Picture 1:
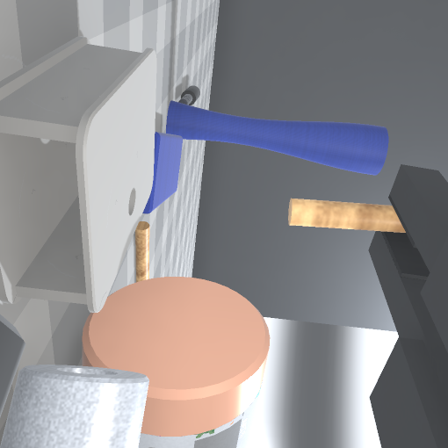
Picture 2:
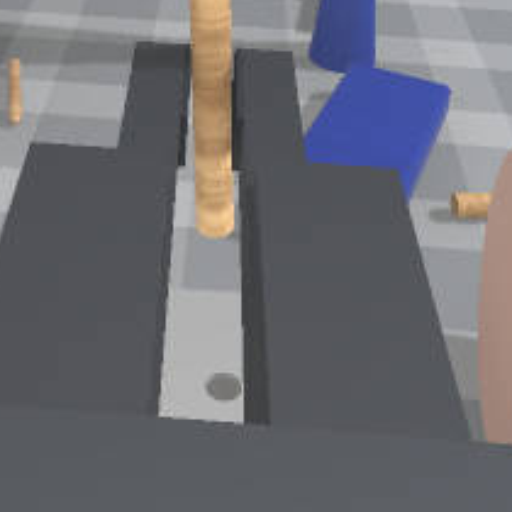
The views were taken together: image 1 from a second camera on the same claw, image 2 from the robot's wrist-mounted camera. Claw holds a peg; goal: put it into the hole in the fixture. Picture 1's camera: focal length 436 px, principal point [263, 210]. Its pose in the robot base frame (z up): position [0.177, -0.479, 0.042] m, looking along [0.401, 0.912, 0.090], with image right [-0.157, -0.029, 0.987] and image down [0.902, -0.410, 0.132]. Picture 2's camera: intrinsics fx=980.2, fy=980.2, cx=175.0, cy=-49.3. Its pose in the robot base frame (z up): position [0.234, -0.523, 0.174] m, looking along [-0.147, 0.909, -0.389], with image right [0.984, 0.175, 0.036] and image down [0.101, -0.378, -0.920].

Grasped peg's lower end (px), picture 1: [290, 211]
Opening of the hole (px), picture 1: [132, 201]
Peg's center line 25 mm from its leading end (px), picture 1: [386, 218]
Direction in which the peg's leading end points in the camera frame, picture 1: [-1.00, -0.07, -0.06]
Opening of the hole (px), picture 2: [223, 386]
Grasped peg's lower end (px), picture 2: [214, 225]
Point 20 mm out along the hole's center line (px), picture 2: [229, 308]
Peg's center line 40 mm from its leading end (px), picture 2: [210, 29]
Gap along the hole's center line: 0.040 m
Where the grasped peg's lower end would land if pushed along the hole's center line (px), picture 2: [204, 388]
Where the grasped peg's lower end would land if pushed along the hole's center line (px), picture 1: [131, 190]
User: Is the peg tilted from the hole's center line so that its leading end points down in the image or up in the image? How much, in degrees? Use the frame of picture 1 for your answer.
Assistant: Down, 4°
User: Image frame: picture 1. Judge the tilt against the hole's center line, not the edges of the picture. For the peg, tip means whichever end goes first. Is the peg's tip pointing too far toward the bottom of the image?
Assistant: Yes
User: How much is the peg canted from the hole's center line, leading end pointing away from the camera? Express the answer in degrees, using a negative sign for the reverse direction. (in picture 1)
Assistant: 2
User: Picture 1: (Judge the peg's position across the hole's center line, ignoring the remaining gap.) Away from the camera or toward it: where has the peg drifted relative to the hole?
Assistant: Toward it
